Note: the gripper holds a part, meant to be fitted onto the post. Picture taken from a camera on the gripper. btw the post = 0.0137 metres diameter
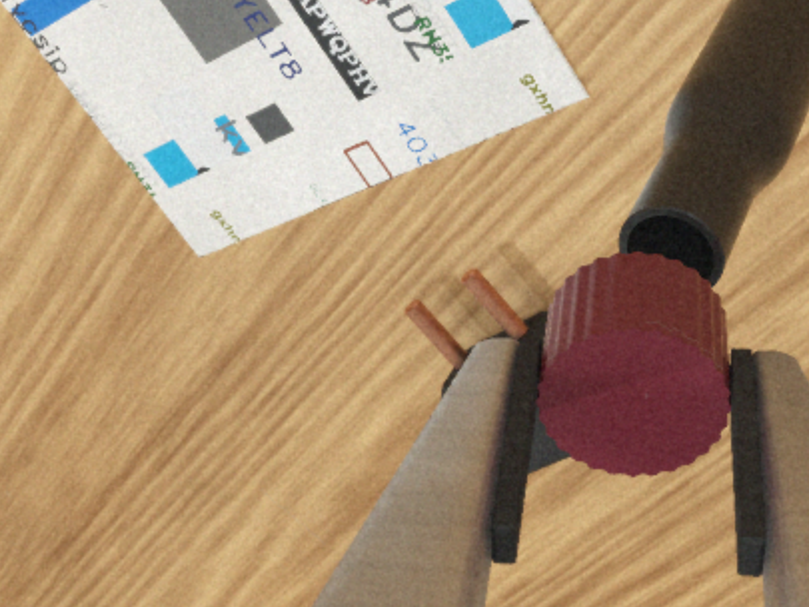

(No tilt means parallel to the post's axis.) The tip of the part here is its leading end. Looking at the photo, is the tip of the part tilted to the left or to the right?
To the left.
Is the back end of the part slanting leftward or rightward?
It slants rightward.
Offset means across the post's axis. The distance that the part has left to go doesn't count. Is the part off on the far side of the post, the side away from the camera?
Yes
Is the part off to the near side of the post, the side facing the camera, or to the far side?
far
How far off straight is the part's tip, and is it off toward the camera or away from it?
7°, away from the camera
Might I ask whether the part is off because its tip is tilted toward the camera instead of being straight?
No
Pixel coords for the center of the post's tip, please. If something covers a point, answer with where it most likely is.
(670, 253)
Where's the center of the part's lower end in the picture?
(636, 325)
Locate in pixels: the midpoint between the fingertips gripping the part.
(635, 358)
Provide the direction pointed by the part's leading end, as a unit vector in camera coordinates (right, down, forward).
[0.05, -0.52, 0.85]
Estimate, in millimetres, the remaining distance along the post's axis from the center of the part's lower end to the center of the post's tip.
13.3 mm
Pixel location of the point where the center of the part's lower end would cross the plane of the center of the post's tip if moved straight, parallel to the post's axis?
(668, 259)
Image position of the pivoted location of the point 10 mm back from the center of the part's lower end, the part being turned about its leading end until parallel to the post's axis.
(609, 381)
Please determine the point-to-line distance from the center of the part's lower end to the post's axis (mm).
1.0
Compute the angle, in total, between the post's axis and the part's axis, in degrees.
16
